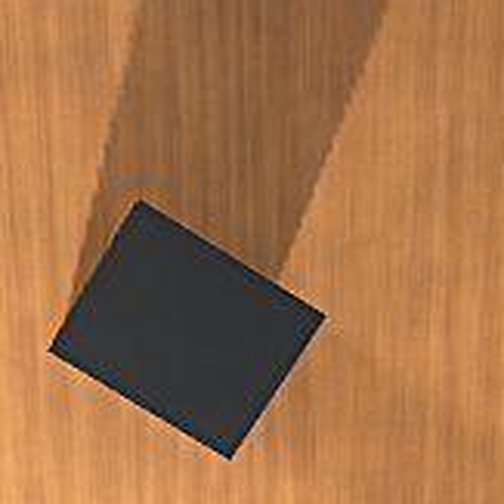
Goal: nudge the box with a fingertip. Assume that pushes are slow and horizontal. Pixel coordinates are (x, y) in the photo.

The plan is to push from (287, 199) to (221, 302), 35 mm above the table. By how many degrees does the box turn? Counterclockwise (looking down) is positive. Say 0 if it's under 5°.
-14

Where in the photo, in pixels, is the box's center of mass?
(175, 317)

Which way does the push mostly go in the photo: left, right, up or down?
down
